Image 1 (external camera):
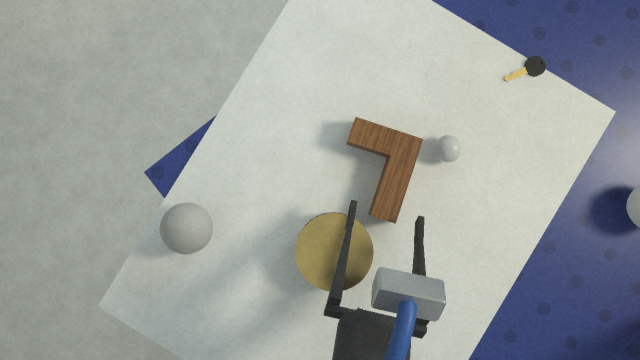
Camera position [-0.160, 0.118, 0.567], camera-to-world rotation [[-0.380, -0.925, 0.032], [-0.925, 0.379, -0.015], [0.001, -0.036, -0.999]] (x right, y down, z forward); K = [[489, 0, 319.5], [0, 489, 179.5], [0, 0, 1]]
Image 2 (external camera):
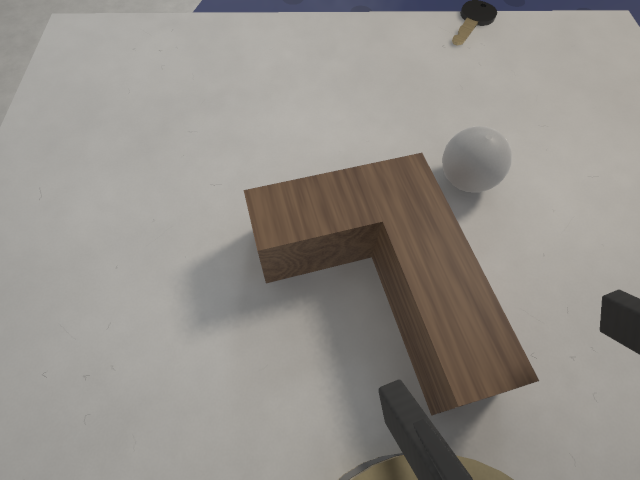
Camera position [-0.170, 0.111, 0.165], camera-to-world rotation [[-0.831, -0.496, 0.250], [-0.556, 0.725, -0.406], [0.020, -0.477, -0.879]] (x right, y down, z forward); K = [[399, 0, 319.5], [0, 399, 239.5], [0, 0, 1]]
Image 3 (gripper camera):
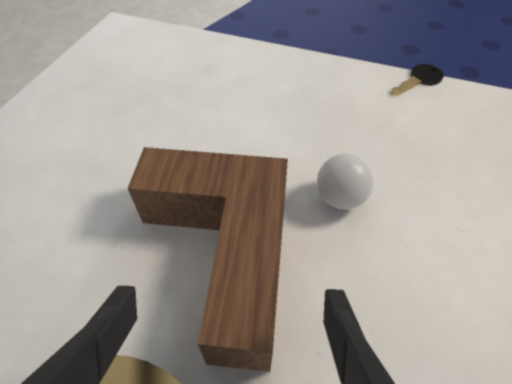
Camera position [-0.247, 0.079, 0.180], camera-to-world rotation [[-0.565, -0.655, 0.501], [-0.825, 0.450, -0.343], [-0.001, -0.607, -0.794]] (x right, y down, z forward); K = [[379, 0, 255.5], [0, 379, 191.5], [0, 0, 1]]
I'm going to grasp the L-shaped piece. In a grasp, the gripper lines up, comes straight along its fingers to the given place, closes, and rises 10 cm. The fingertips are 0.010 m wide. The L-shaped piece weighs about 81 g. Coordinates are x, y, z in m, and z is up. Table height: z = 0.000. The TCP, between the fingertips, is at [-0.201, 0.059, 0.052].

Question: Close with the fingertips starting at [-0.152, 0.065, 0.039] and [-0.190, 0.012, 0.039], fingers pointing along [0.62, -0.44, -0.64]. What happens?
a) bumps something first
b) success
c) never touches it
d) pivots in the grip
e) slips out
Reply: c
